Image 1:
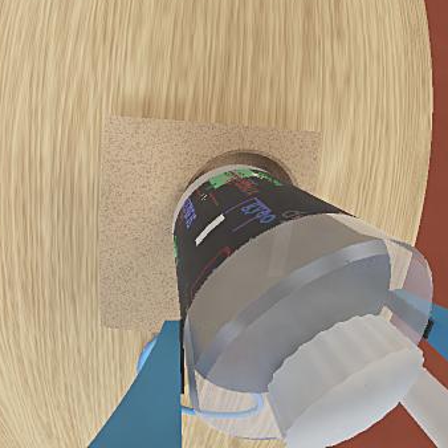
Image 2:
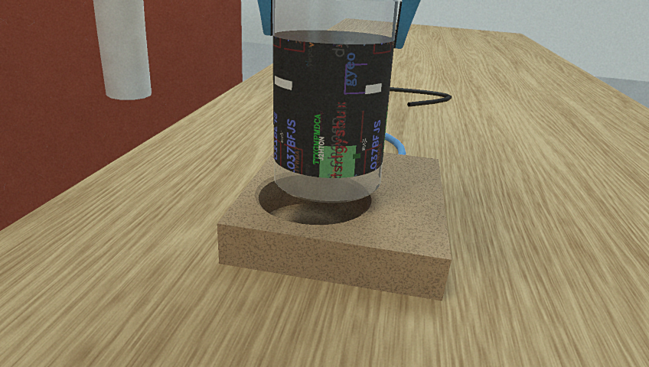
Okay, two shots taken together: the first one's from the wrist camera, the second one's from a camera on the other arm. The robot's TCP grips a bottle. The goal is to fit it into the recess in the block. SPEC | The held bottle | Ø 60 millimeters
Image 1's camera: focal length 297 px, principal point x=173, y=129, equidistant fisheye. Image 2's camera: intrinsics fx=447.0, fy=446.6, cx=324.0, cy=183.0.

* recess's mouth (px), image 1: x=243, y=212
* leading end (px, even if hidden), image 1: x=233, y=224
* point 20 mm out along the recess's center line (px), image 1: x=254, y=224
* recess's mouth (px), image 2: x=313, y=194
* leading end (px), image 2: x=327, y=180
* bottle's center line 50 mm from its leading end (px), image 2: x=331, y=92
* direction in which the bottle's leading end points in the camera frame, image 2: [-0.04, 0.91, 0.41]
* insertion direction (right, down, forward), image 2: [-0.06, 0.90, 0.44]
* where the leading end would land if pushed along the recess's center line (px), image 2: x=326, y=193
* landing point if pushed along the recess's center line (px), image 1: x=230, y=219

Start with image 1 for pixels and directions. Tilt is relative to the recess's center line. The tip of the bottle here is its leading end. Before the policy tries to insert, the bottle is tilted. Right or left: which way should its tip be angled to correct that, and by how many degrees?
Right, 2 degrees

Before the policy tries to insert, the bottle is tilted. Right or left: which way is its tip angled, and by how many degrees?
Left, 2 degrees

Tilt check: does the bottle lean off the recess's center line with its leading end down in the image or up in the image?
up

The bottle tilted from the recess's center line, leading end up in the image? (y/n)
yes

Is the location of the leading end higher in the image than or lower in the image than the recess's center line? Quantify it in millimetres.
lower, 3 mm

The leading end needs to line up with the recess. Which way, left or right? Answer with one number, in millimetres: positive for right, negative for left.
7

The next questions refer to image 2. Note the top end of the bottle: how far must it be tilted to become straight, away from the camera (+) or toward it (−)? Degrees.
-2°

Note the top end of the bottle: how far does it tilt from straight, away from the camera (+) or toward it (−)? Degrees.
2°
